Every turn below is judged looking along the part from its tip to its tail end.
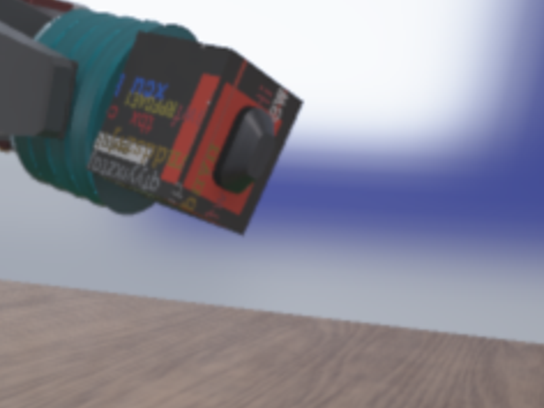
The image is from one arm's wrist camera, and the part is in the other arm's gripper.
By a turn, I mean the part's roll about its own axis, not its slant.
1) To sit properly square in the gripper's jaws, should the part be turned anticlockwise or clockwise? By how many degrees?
13° anticlockwise
